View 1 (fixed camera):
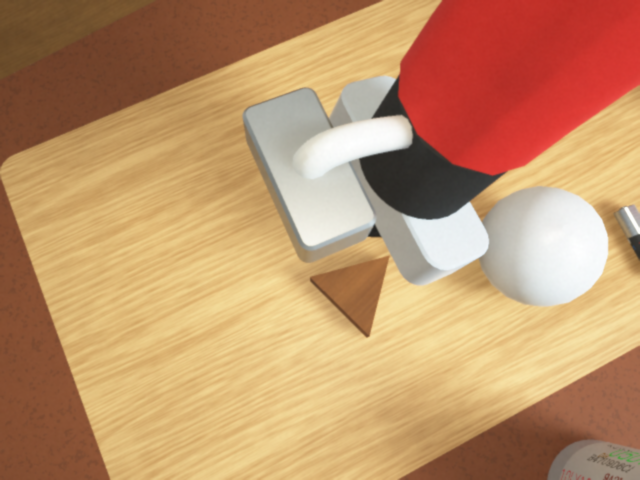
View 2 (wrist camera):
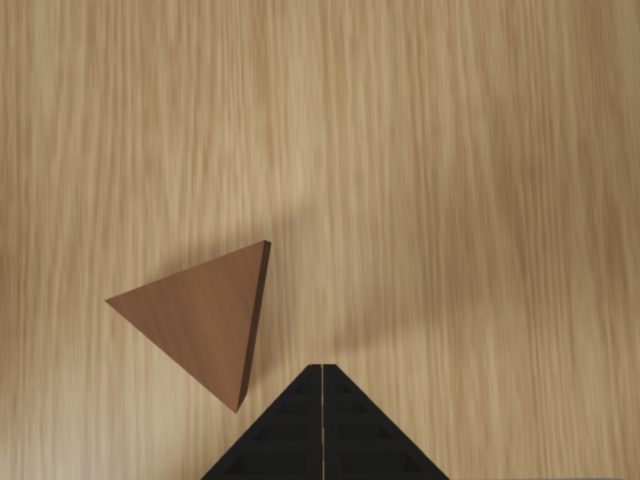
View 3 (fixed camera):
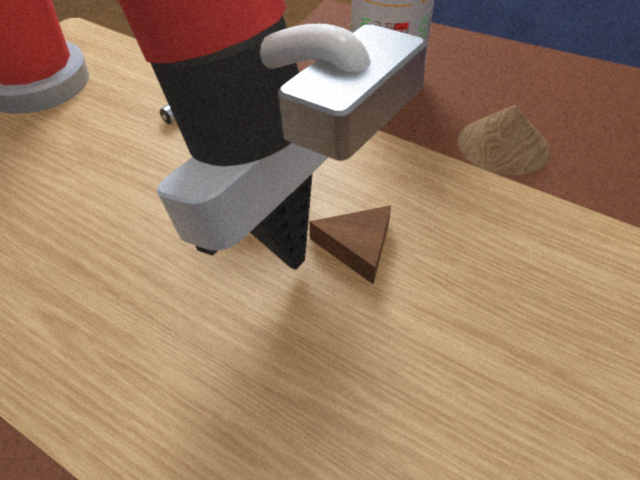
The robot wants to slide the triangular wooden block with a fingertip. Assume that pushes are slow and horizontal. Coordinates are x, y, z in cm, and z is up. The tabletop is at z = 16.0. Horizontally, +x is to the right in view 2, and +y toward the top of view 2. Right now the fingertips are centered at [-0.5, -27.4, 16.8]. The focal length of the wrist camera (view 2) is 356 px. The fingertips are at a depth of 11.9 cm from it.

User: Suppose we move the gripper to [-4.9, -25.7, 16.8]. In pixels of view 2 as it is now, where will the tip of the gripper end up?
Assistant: [190, 319]

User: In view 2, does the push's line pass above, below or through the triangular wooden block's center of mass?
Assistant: Below it

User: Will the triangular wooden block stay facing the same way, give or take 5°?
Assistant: No.
